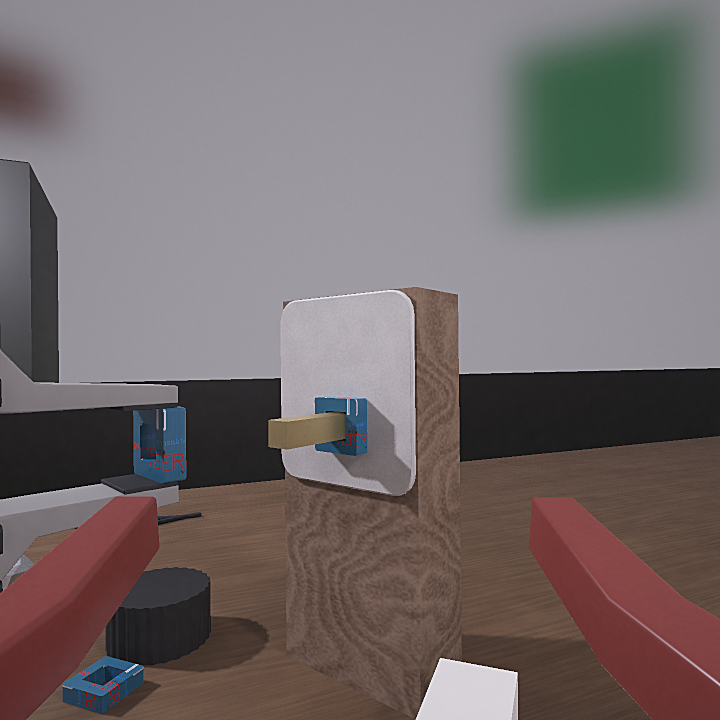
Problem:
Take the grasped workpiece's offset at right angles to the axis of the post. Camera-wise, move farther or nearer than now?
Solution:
Nearer

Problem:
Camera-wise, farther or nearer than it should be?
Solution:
Farther

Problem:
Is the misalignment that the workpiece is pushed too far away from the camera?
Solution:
Yes

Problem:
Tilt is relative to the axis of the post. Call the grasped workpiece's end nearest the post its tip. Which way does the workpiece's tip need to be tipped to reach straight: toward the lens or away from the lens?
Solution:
Away from the lens, by 6°.

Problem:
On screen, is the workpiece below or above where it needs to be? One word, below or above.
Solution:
above

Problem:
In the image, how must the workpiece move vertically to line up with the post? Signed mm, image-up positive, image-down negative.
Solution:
-3 mm
